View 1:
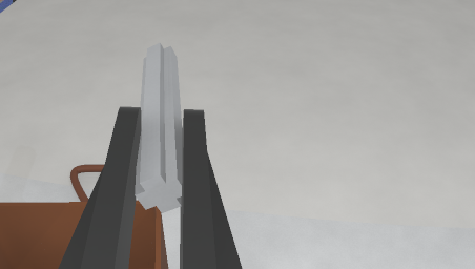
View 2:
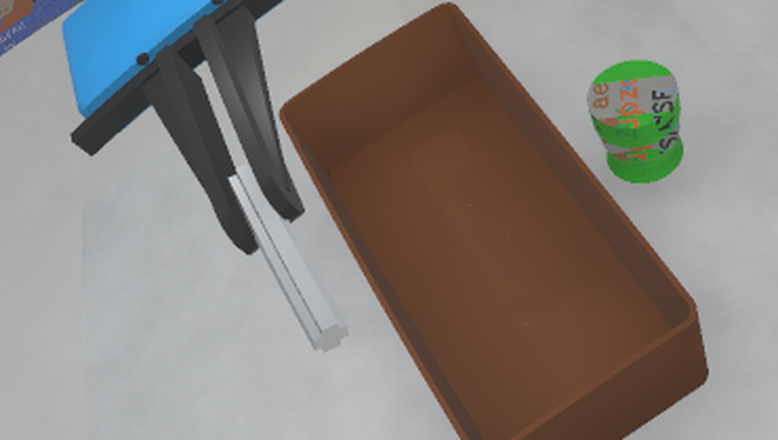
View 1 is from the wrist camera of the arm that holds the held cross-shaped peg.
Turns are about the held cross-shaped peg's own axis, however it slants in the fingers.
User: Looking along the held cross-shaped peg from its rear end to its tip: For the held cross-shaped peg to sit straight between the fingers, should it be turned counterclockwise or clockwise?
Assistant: Clockwise

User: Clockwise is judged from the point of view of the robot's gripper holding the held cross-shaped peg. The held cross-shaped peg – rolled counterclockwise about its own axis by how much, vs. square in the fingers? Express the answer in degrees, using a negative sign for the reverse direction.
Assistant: 28

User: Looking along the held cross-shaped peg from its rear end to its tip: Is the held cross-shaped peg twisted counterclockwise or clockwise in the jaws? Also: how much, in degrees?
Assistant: Counterclockwise, 28°

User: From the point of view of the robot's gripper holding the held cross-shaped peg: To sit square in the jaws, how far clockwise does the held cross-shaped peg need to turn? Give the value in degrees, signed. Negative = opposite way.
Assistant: 28
